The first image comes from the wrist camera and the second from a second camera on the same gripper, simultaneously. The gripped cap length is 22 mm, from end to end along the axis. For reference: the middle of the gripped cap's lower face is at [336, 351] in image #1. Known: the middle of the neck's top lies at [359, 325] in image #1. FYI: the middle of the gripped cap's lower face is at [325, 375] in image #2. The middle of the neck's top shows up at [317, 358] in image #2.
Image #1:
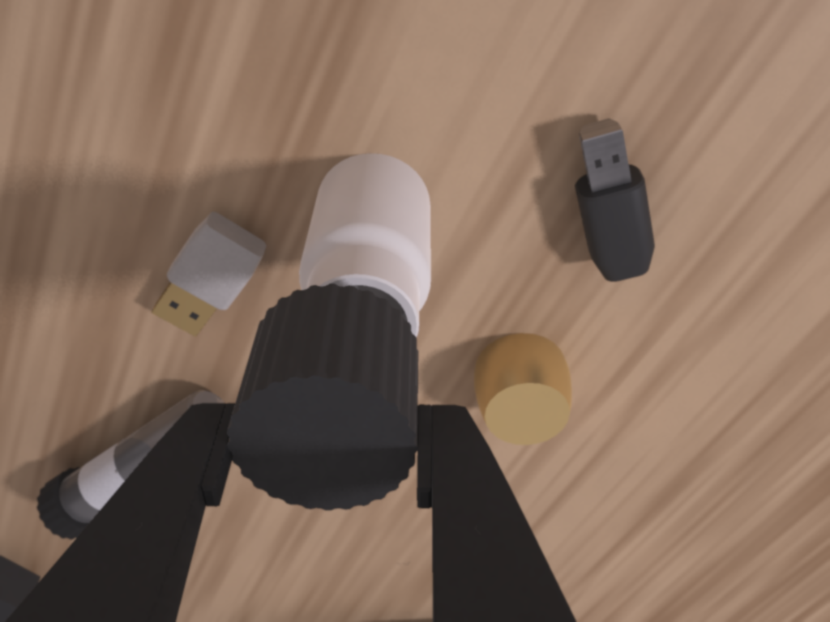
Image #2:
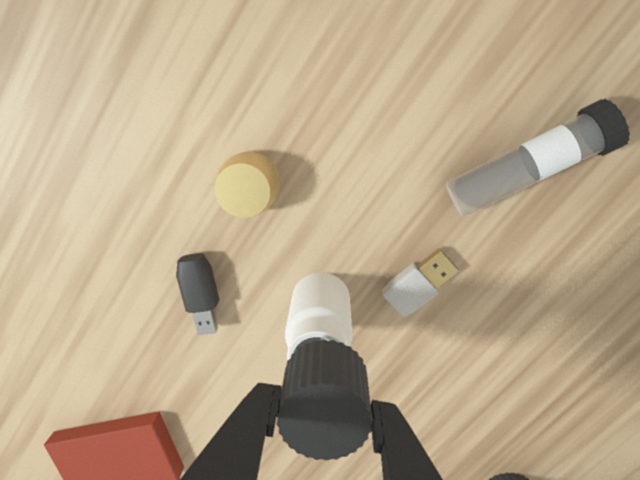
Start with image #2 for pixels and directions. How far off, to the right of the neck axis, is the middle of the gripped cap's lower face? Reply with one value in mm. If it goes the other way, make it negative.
+3.2

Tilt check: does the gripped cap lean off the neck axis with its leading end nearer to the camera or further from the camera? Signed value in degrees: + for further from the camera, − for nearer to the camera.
0

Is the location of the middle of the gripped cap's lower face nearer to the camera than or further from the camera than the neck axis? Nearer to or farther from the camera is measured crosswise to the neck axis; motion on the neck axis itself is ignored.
Further
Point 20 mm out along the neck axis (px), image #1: [350, 402]
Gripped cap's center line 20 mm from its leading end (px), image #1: [324, 436]
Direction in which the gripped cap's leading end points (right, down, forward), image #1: [0.01, -0.59, 0.81]
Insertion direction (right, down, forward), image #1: [0.01, -0.59, 0.81]
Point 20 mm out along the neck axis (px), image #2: [314, 396]
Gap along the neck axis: 8.0 mm
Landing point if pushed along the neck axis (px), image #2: [326, 360]
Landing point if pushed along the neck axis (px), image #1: [341, 323]
